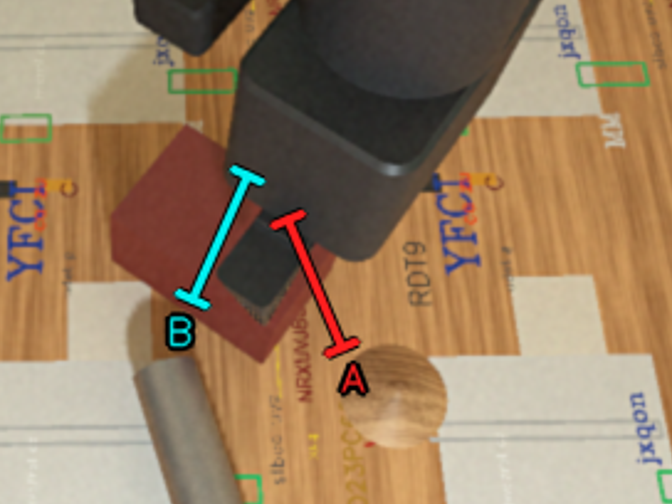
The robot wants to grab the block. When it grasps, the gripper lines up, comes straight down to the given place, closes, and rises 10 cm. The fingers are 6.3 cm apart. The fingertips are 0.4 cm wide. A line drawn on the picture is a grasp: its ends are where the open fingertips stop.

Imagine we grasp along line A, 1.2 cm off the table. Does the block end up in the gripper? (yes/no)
no
